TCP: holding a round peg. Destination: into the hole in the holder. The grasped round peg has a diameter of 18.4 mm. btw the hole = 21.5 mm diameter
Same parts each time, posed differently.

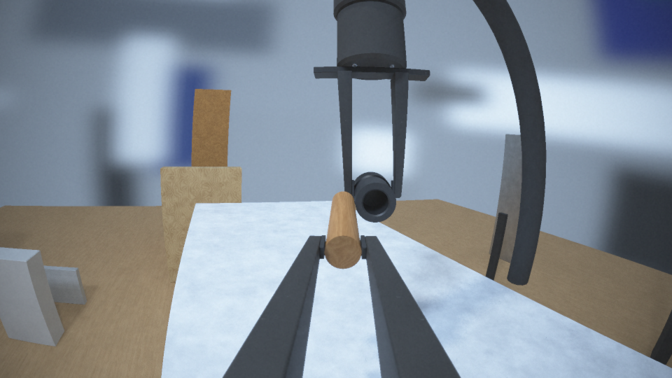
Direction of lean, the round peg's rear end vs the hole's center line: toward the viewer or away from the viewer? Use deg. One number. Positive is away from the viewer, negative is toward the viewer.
0
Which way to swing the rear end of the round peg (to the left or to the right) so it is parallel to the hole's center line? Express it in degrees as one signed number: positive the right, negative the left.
0
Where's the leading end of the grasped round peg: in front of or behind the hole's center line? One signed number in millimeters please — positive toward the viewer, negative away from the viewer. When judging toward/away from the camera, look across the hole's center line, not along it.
6.7
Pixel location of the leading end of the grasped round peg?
(343, 202)
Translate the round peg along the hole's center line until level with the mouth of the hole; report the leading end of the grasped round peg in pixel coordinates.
(343, 202)

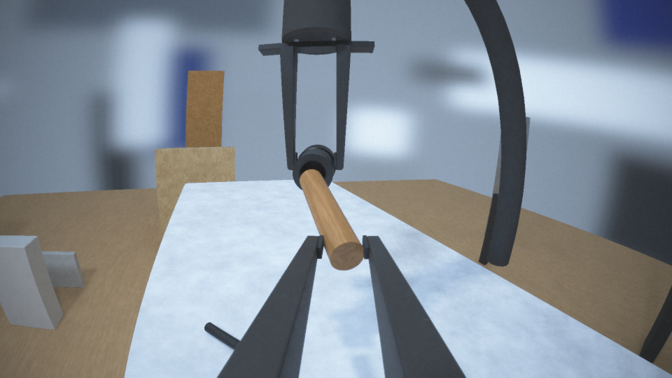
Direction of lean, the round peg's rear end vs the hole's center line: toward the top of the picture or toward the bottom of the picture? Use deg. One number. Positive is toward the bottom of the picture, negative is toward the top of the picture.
9
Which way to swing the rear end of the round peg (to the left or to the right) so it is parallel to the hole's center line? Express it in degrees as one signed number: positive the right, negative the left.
-16
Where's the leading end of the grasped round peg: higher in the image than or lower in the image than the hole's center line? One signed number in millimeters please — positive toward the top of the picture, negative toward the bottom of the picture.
-1.9
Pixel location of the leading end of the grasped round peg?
(311, 180)
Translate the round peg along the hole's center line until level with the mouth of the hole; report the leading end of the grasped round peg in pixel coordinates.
(312, 176)

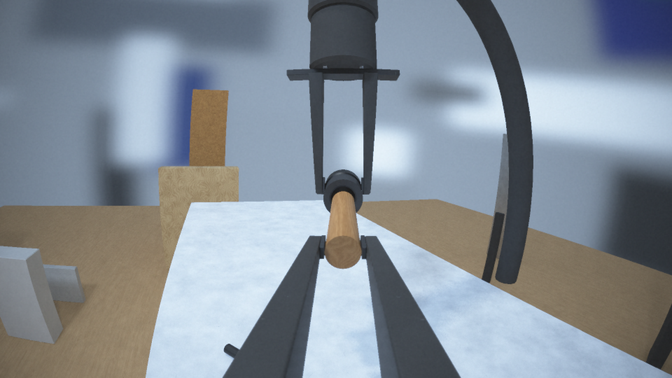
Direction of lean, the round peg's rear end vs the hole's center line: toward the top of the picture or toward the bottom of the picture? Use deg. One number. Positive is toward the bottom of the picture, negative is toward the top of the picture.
0
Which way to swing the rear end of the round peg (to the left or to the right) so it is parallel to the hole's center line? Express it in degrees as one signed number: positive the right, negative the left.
0
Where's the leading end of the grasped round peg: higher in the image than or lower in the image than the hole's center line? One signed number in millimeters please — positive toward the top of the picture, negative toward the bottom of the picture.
0.0
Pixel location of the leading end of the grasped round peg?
(343, 202)
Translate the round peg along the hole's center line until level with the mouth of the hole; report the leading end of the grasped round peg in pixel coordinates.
(343, 198)

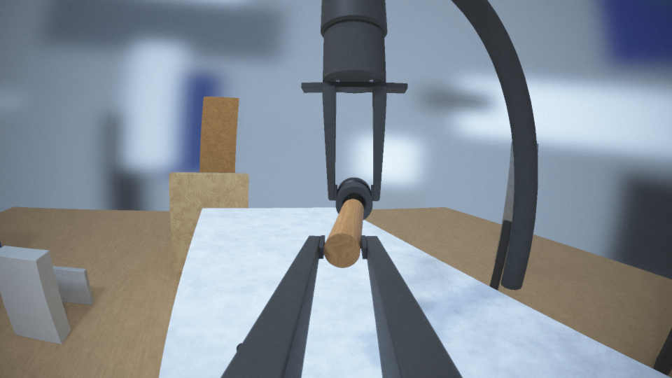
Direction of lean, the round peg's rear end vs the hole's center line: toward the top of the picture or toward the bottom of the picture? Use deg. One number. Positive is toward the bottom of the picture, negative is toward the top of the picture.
-3
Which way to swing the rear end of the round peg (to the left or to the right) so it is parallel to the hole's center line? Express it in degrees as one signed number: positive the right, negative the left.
3
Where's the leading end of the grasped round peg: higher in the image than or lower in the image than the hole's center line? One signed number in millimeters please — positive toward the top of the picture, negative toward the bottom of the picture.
2.2
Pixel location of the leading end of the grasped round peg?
(352, 210)
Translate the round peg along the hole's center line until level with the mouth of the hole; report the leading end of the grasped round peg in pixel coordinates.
(352, 202)
